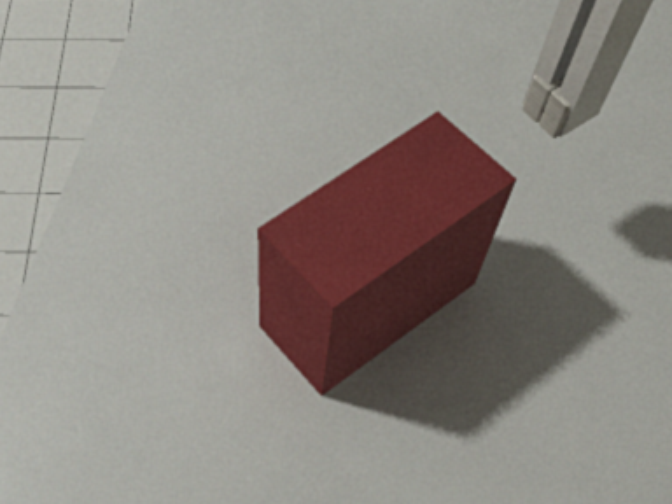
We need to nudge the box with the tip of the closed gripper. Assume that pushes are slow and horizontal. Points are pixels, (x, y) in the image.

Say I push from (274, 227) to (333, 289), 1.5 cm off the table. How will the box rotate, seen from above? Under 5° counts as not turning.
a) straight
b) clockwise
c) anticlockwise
c
